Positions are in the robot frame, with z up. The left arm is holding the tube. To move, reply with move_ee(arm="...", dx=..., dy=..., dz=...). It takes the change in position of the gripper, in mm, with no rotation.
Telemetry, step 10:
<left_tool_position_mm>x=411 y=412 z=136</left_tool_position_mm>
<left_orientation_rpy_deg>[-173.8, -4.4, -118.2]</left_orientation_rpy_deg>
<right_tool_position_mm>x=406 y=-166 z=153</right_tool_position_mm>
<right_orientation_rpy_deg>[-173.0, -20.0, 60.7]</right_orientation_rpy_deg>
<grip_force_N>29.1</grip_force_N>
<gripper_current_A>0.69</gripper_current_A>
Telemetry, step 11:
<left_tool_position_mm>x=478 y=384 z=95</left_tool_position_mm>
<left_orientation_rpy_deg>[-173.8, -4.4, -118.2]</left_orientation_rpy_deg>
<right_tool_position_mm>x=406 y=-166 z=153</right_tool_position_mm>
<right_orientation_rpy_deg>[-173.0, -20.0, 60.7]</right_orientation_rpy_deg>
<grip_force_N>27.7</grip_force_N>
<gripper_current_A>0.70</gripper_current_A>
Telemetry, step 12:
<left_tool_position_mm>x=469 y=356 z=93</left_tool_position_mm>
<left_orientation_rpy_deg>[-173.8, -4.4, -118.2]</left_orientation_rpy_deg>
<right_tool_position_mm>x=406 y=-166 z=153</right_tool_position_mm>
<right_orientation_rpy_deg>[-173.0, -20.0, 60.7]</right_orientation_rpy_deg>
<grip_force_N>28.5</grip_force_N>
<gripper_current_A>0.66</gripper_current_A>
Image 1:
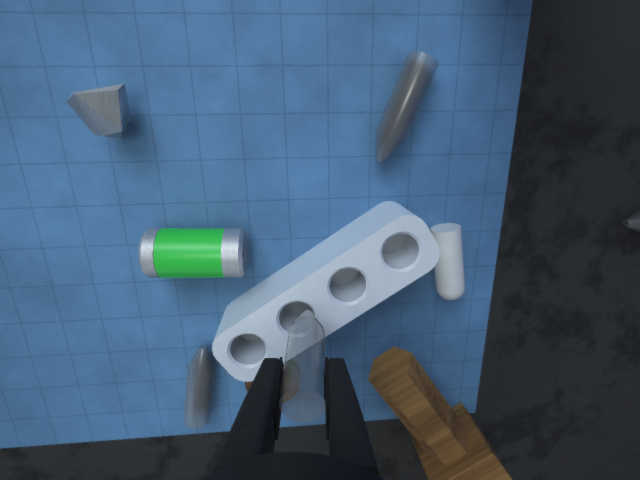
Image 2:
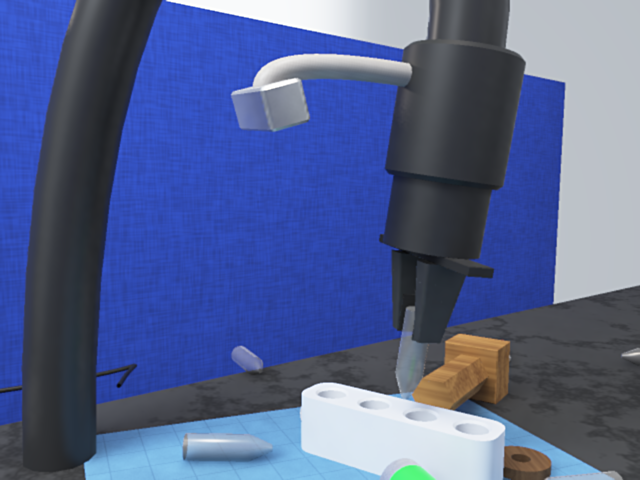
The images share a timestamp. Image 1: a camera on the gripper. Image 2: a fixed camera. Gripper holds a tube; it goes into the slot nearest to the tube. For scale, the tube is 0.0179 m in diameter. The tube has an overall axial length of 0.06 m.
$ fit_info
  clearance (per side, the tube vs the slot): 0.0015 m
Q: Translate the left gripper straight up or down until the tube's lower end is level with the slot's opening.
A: move_ee(arm="left", dx=0, dy=0, dz=-10)

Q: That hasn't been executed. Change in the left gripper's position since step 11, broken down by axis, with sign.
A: x=-9 y=-28 z=-2
